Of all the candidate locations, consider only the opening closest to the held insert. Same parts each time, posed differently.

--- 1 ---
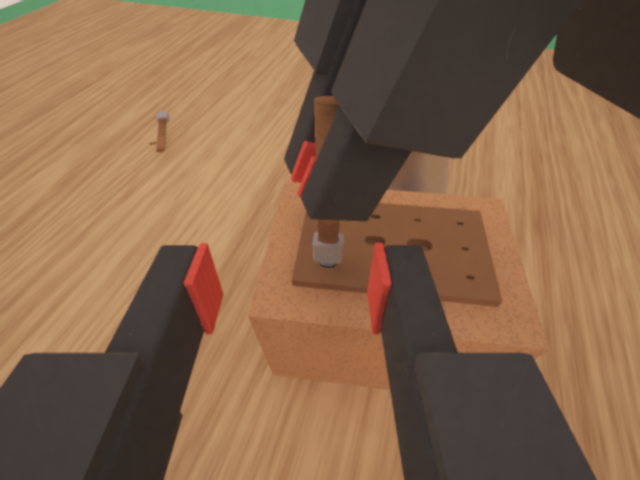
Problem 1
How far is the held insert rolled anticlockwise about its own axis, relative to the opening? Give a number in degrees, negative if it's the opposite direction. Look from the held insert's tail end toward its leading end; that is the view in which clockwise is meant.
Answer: 0.0
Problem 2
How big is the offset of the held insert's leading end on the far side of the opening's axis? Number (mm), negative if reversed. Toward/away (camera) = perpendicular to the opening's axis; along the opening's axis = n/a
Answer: 0
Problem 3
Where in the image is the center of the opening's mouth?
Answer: x=328, y=263
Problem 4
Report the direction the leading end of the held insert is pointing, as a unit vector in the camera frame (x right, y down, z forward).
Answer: [0.01, 0.62, 0.78]

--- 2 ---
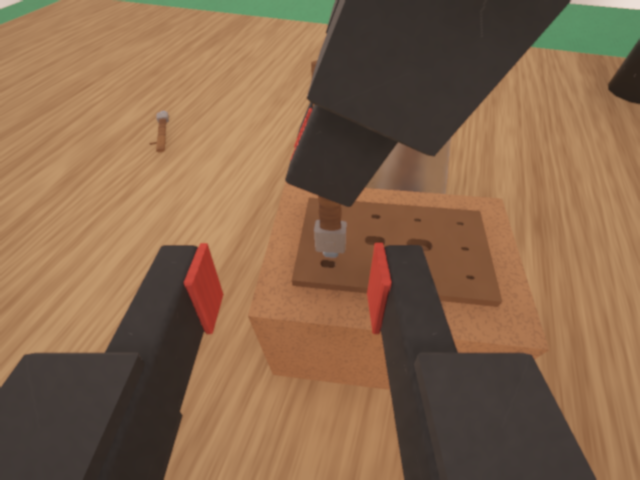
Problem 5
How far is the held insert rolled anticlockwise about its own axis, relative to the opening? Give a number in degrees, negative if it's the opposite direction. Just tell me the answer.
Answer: 0.6
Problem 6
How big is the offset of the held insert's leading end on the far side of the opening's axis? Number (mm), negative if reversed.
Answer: -1
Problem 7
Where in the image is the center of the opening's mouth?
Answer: x=328, y=263
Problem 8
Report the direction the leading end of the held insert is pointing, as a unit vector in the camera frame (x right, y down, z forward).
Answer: [0.04, 0.68, 0.74]

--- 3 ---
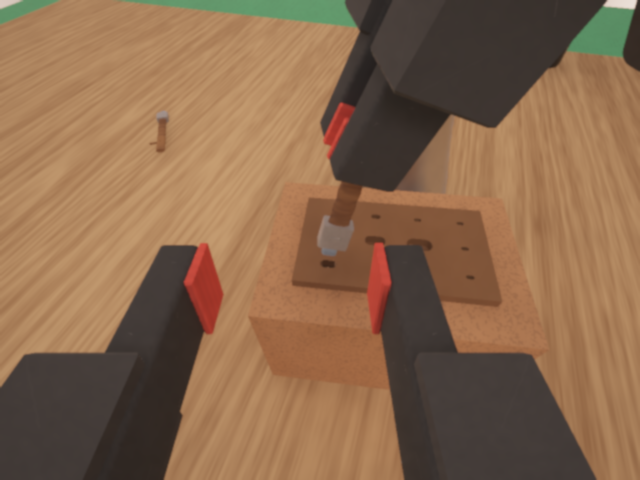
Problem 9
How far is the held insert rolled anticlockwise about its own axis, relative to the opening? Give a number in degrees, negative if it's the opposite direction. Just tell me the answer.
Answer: 7.9
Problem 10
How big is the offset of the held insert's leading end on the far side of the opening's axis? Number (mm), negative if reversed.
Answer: 0
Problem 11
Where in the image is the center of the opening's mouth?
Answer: x=328, y=263
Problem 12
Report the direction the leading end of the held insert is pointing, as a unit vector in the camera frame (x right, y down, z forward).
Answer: [-0.23, 0.74, 0.63]

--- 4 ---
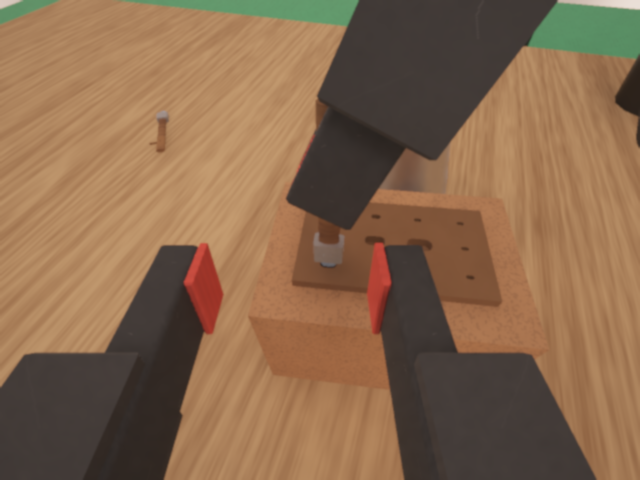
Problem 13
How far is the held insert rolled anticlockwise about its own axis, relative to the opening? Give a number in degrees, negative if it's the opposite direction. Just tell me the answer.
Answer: 0.0
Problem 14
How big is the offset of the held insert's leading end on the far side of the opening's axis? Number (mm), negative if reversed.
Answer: 0
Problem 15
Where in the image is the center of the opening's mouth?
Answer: x=328, y=263
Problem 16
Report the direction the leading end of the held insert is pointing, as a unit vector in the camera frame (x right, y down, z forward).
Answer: [0.01, 0.62, 0.78]

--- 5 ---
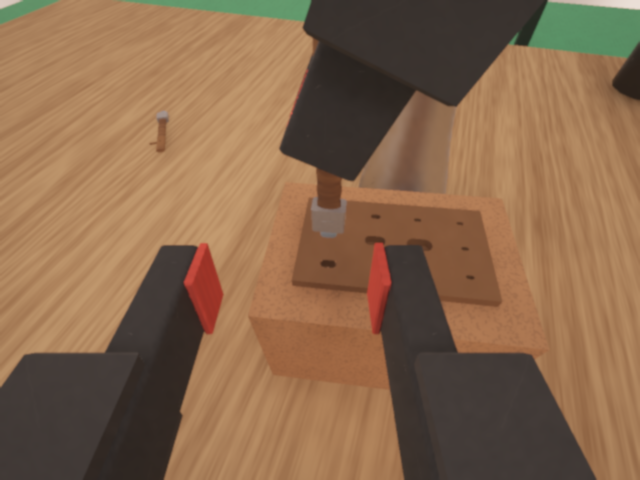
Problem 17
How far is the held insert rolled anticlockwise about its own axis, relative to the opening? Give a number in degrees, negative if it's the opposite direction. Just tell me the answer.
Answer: 0.0
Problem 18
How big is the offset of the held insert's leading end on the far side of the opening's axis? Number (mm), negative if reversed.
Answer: 0
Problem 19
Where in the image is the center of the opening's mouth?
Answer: x=328, y=263
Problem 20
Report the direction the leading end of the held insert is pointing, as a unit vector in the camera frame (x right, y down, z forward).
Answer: [0.01, 0.62, 0.78]
